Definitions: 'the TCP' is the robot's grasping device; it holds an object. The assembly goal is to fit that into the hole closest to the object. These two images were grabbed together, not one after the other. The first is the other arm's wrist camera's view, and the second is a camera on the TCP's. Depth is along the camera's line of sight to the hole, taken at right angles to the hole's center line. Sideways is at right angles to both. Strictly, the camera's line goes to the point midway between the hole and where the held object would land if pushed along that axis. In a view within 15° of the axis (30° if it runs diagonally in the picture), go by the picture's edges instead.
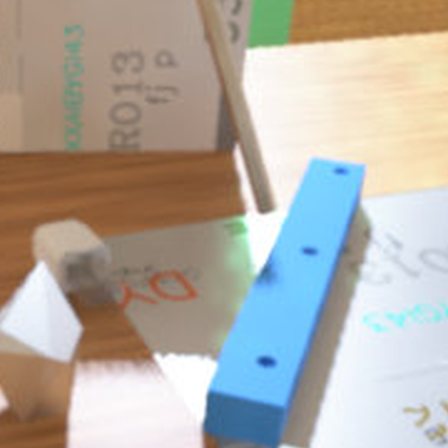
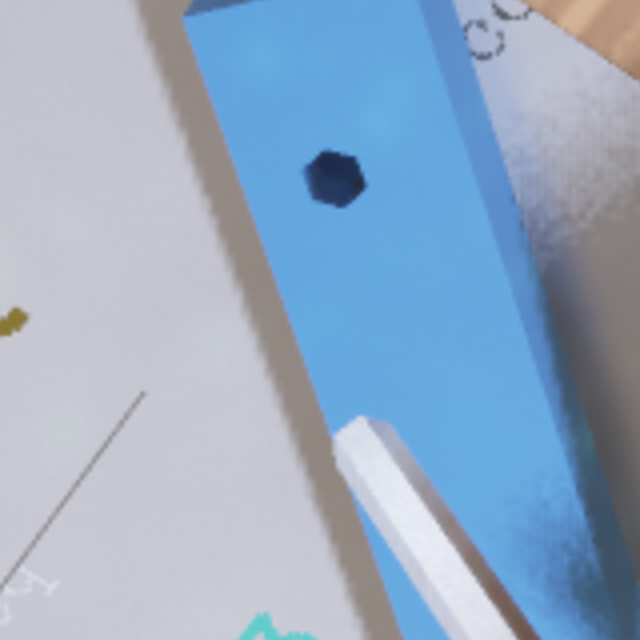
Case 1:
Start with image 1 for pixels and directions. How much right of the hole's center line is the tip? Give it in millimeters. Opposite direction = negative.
-4
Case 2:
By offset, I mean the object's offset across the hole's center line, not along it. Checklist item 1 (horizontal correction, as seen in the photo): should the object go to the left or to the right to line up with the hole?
Right
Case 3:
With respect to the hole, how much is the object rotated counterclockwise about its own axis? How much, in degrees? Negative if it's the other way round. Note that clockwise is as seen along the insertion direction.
-15.4
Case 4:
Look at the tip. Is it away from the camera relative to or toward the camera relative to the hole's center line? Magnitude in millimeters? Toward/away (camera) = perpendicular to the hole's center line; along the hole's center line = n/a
8 mm away
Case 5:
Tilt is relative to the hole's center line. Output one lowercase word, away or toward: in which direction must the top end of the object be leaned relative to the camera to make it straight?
toward
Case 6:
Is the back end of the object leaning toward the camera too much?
No
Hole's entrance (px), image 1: [266, 361]
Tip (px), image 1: [268, 213]
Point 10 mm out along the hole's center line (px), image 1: [271, 328]
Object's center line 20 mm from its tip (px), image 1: [245, 133]
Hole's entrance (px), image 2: [334, 179]
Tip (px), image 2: [361, 442]
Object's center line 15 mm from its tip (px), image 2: [429, 541]
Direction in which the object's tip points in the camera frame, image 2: [-0.46, -0.43, 0.78]
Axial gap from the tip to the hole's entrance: 37 mm
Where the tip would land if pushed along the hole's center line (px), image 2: [423, 242]
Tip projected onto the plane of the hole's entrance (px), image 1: [251, 341]
